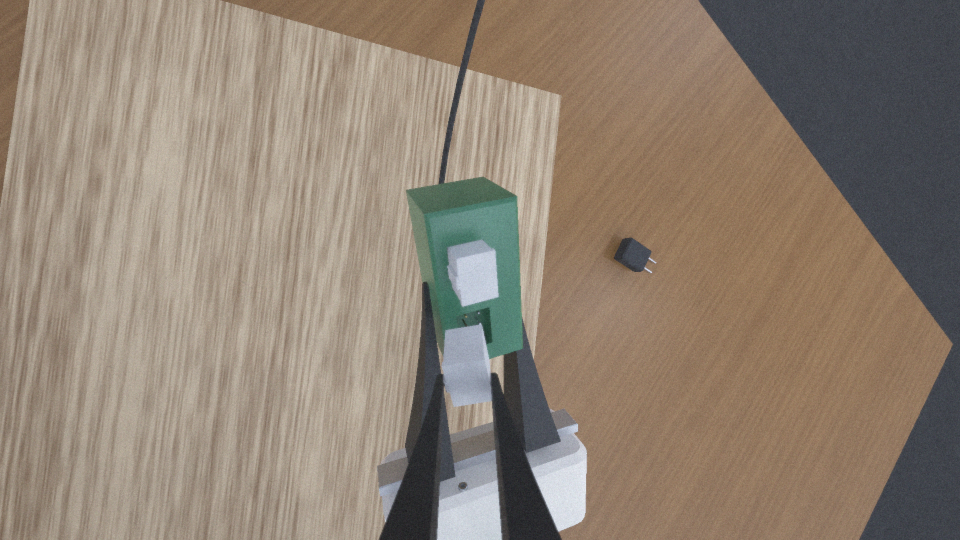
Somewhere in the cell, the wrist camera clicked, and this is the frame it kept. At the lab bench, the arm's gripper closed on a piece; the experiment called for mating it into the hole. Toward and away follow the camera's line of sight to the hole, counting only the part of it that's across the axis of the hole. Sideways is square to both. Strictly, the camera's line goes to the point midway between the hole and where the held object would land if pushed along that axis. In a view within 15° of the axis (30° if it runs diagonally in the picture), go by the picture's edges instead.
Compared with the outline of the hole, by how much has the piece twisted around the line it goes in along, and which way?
Anticlockwise, 5°.

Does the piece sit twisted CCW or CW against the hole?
It sits twisted 5° CCW.

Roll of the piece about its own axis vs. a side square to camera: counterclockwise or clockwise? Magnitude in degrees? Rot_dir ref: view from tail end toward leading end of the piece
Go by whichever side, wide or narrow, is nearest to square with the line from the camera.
Counterclockwise, 10°

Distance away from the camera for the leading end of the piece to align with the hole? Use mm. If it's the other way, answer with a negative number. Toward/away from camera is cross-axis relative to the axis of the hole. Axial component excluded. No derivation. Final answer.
6.0

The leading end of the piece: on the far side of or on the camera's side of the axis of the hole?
Camera's side

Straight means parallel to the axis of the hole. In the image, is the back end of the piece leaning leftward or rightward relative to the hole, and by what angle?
Leftward, 17°

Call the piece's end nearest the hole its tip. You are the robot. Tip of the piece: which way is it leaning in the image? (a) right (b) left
a

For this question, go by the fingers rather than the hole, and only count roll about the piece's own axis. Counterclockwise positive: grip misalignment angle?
+10°

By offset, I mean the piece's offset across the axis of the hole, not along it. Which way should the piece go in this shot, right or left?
It should go right.

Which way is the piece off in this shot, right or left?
It's off to the left.
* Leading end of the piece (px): (468, 345)
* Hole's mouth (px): (475, 329)
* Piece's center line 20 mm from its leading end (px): (468, 382)
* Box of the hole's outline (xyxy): [456, 307, 492, 351]
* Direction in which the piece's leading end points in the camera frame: [-0.04, -0.48, 0.88]
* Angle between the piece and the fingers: 0°
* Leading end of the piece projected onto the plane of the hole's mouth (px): (458, 327)
